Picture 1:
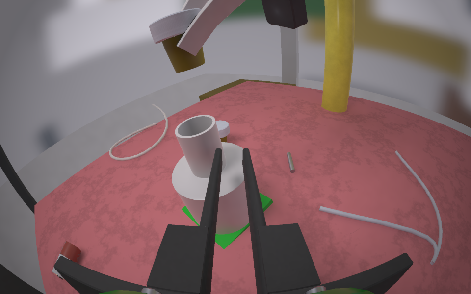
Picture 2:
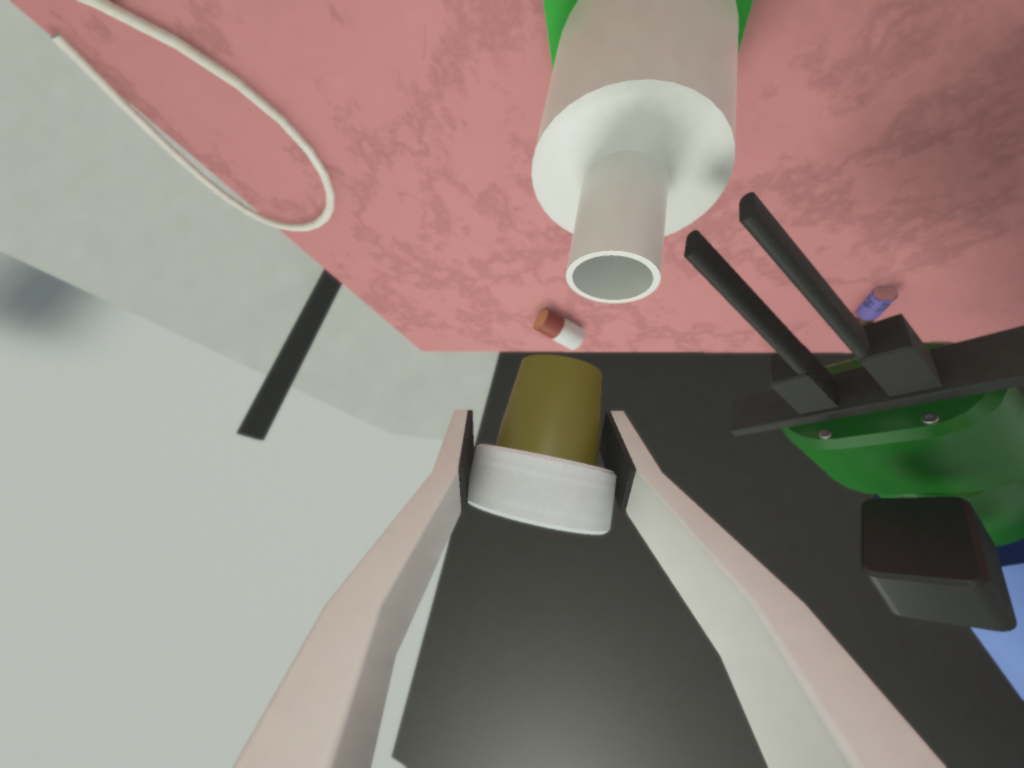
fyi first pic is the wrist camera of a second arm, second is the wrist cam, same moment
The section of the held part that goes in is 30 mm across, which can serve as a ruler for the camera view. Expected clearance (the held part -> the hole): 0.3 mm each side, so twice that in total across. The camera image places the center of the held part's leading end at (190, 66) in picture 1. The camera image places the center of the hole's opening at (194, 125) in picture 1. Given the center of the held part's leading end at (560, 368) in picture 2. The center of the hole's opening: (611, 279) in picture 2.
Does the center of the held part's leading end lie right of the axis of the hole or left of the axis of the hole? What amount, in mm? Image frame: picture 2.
Left, 13 mm
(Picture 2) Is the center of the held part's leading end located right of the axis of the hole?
No
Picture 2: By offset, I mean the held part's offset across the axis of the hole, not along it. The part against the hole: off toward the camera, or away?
toward the camera
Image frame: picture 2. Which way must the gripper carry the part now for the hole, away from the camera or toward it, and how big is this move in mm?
Away from the camera, 17 mm.
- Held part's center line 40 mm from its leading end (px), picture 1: (176, 21)
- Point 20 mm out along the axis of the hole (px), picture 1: (187, 103)
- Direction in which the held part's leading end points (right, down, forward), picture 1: [0.21, 0.76, 0.62]
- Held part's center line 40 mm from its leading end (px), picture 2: (537, 498)
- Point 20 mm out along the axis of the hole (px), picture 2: (605, 326)
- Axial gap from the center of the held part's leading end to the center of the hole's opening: 44 mm
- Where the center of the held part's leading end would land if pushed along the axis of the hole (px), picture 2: (580, 250)
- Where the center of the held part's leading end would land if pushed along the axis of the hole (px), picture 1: (203, 113)
